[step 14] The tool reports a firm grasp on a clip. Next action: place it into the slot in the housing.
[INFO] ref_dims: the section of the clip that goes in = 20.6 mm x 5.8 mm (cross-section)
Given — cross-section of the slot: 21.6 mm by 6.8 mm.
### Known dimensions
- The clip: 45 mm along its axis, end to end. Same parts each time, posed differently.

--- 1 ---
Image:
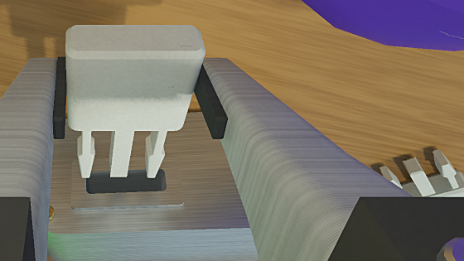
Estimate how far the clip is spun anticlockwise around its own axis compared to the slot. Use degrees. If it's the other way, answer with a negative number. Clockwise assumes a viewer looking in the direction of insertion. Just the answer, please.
0

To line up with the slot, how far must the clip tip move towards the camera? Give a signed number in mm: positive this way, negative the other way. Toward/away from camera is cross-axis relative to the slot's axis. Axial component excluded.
-0.9

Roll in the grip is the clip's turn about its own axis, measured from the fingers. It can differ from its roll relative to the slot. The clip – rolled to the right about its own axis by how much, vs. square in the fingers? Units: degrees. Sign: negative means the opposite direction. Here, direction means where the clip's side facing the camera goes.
0

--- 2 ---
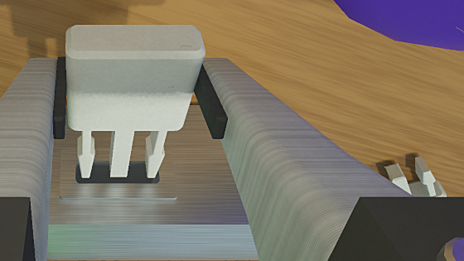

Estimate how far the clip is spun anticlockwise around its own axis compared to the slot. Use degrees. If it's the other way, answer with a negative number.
0

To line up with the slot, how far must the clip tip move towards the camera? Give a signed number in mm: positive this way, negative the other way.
0.0

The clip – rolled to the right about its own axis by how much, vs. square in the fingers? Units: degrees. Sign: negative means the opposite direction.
0

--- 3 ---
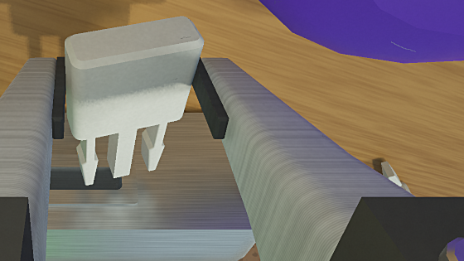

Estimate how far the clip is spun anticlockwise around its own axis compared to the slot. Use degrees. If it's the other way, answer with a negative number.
14

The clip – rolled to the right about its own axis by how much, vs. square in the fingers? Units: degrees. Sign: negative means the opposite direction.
14

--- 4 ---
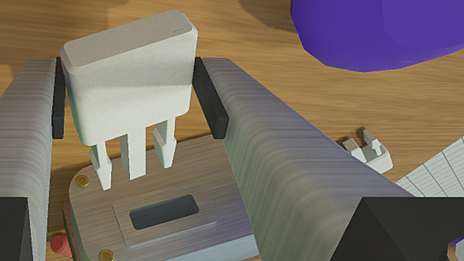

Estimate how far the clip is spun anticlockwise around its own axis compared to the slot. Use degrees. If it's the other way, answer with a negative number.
3

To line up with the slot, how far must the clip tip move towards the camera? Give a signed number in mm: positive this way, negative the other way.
-5.9

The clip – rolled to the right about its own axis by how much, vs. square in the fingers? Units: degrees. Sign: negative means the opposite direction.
18

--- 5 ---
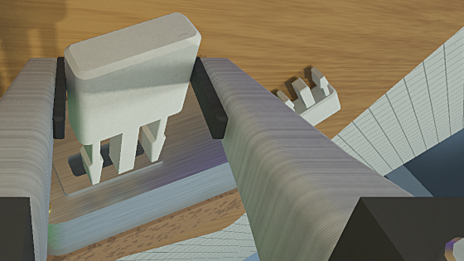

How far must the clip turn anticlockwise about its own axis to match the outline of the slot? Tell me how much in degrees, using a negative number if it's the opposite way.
-1

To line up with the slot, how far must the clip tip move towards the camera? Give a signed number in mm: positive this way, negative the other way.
-6.2

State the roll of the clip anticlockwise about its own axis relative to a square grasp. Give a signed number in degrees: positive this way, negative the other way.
22

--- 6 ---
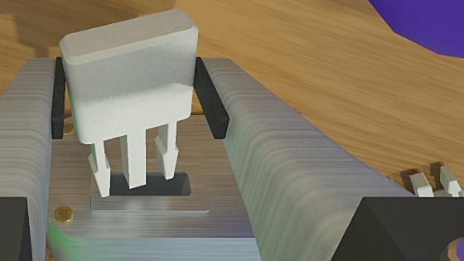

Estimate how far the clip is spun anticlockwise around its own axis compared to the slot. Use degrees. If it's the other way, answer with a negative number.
14

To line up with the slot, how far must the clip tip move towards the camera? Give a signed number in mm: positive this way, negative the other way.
-1.7

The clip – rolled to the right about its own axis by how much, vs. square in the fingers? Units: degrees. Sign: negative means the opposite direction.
14

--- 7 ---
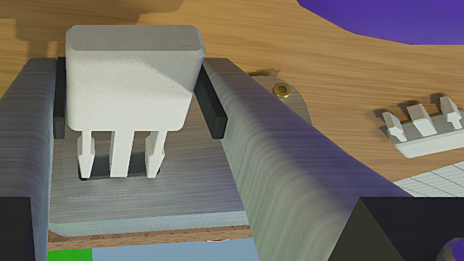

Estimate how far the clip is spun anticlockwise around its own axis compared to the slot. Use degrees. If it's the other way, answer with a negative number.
-2

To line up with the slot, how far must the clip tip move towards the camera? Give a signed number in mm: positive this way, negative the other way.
-1.8

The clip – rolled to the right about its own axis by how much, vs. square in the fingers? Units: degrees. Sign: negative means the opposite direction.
0
